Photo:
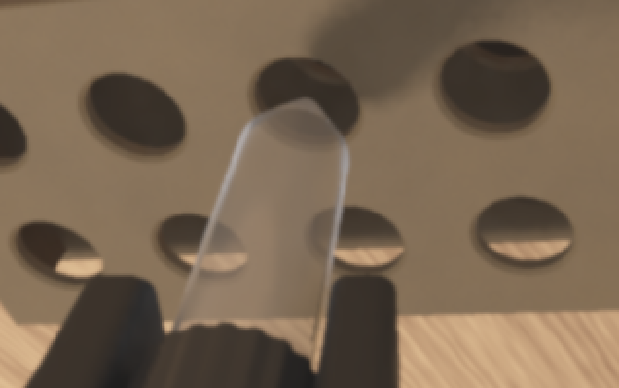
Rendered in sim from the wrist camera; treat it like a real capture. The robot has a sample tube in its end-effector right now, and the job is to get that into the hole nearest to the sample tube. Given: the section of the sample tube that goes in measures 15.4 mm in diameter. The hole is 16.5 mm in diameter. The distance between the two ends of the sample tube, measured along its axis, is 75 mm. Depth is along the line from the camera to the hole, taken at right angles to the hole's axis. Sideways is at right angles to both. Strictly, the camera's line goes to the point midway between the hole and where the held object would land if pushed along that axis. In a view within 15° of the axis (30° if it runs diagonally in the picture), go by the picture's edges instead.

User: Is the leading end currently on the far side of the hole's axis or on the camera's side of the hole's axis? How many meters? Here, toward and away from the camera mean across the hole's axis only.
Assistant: 0.001 m to the camera's side

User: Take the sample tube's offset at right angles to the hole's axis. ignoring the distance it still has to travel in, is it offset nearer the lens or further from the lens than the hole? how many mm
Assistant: nearer the lens, 1 mm

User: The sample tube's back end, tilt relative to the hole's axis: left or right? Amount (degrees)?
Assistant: 4° right

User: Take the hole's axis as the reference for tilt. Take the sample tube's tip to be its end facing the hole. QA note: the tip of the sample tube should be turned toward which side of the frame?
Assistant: Right

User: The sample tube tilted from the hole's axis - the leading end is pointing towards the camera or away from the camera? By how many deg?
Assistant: 12° away

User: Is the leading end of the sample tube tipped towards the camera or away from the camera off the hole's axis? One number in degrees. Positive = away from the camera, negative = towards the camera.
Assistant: 12

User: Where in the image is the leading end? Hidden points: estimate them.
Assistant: [306, 110]

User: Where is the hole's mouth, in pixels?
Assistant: [305, 105]

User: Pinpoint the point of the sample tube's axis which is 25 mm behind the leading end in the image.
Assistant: [281, 201]

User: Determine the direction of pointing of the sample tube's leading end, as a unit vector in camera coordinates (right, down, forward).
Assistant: [0.00, -0.57, 0.82]

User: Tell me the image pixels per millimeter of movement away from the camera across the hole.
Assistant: 5.0

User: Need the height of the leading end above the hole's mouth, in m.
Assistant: 0.002

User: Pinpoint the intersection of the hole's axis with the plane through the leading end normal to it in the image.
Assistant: [301, 115]

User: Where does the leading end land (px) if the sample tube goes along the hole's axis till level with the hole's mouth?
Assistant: [309, 100]
